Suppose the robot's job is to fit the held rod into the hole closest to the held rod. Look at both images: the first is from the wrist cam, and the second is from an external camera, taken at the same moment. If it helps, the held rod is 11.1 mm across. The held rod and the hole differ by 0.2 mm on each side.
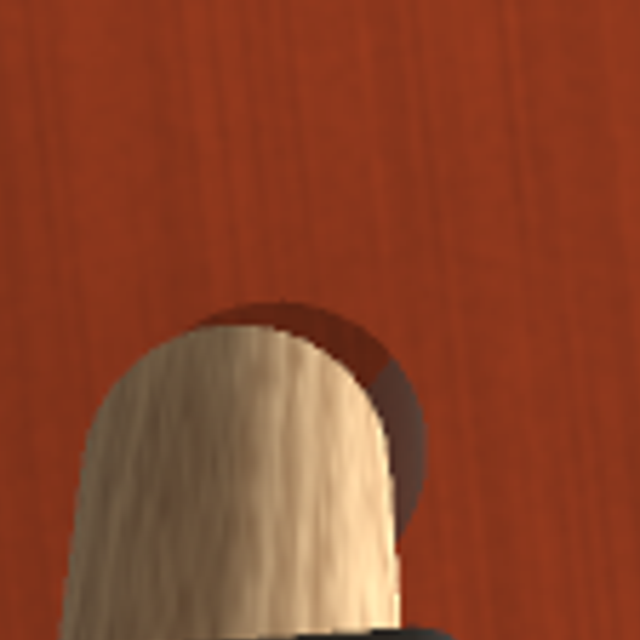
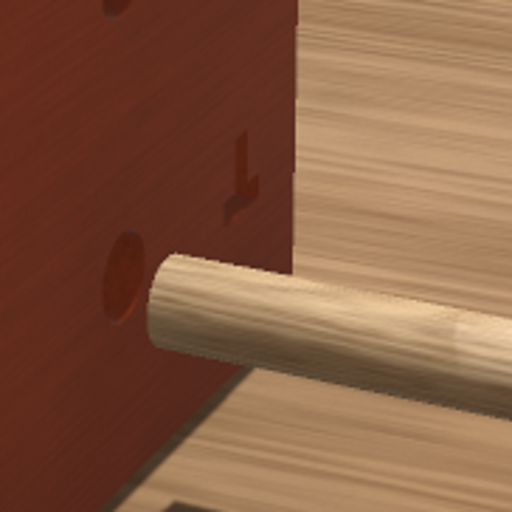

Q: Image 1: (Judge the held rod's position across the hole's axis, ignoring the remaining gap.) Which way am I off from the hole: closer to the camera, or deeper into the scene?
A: Closer to the camera.
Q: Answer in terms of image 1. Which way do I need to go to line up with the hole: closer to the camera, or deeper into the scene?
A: Deeper into the scene.
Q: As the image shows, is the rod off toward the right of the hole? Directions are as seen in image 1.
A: No
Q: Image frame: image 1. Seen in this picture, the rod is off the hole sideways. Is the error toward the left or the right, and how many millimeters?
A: Toward the left, 1.4 mm
